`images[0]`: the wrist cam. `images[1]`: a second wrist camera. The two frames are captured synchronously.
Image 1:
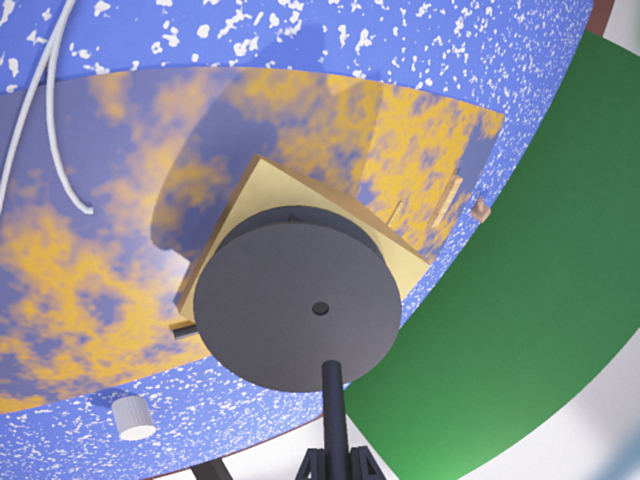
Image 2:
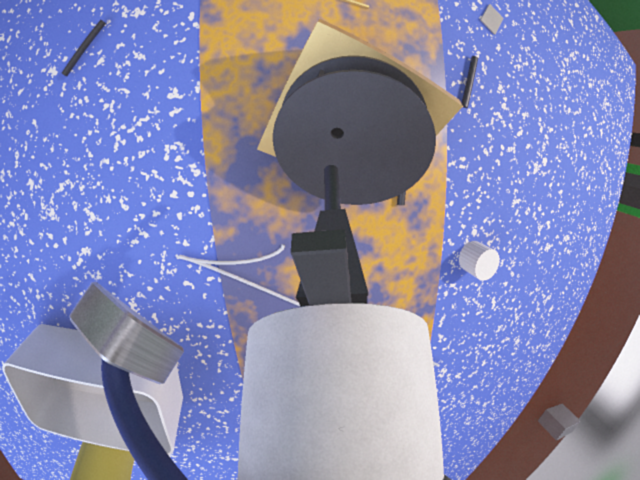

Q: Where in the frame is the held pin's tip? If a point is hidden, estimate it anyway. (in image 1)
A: [331, 366]
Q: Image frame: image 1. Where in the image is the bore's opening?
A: [320, 308]
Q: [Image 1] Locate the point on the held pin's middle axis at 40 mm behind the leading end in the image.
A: [337, 462]
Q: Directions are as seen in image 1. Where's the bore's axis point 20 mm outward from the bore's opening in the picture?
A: [322, 334]
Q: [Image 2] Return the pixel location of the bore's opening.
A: [337, 133]
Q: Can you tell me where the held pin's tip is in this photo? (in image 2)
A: [331, 170]
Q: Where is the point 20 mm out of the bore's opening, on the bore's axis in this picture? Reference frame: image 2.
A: [335, 151]
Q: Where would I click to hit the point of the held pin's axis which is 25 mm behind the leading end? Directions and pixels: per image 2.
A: [332, 203]
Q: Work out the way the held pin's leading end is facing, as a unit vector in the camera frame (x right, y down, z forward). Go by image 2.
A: [0.00, -0.80, 0.60]
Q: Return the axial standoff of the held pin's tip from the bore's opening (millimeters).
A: 41 mm
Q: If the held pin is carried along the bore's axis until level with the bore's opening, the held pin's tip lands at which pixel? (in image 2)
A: [335, 129]
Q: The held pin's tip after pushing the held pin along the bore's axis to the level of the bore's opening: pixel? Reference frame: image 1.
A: [325, 307]
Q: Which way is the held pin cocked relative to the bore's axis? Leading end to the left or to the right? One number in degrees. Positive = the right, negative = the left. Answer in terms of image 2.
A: -5
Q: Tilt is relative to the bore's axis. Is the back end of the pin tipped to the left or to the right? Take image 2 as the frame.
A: right
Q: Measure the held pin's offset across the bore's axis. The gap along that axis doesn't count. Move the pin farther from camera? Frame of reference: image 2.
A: Yes
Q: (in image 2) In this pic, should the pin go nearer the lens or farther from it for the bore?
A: Farther
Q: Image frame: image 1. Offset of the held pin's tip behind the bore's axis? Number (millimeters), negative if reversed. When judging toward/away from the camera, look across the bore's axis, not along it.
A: -1
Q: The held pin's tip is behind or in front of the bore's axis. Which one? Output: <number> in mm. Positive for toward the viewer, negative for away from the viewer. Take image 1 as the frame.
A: 1
